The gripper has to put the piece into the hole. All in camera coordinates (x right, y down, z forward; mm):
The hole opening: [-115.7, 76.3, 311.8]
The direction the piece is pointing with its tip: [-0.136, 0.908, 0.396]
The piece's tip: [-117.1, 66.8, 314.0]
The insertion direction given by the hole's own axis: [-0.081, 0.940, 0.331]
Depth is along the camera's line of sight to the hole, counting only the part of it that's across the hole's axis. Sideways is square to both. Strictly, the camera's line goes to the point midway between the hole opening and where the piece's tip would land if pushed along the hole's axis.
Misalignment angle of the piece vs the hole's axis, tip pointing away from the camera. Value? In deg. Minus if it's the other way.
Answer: +5

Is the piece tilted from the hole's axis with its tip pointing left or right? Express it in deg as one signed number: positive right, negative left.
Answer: -2

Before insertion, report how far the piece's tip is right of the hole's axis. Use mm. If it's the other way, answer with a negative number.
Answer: -0.1

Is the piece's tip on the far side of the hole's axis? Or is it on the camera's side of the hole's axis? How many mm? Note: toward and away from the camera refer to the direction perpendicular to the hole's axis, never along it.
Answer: far side, 5.6 mm
